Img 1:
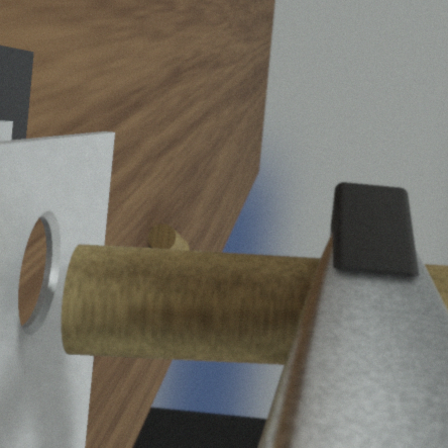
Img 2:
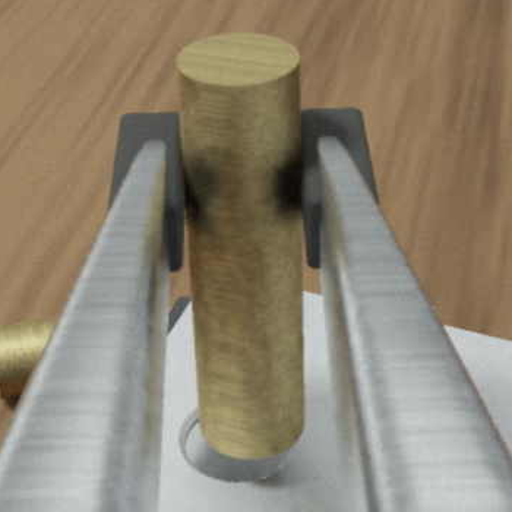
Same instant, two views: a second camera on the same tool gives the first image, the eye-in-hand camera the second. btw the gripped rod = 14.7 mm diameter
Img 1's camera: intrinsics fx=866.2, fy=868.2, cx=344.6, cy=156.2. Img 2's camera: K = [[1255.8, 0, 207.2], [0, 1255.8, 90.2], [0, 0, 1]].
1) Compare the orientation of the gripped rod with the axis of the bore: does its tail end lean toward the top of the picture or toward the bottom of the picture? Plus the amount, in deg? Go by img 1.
up, 3°
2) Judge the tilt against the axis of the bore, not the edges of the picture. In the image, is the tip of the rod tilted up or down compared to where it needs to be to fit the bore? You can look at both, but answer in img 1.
down
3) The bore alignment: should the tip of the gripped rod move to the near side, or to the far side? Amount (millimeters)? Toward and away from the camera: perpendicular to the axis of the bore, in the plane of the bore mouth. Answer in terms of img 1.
far side, 0.5 mm
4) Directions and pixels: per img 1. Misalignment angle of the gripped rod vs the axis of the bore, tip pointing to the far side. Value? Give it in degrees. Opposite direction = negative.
-3
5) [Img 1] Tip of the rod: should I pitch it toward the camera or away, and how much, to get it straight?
Away, 3°
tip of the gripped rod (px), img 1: (74, 298)
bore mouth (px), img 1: (40, 272)
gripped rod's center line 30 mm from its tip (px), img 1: (297, 310)
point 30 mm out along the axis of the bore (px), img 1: (261, 295)
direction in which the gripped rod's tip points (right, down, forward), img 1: [-0.99, -0.07, -0.08]
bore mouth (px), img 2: (237, 437)
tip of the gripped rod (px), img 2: (252, 421)
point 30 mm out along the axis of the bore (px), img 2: (232, 270)
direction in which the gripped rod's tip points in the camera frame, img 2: [0.05, 0.89, 0.45]
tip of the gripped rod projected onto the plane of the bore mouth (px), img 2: (252, 448)
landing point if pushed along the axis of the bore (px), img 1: (35, 294)
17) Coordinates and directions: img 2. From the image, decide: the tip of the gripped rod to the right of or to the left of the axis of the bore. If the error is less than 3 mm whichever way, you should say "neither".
neither
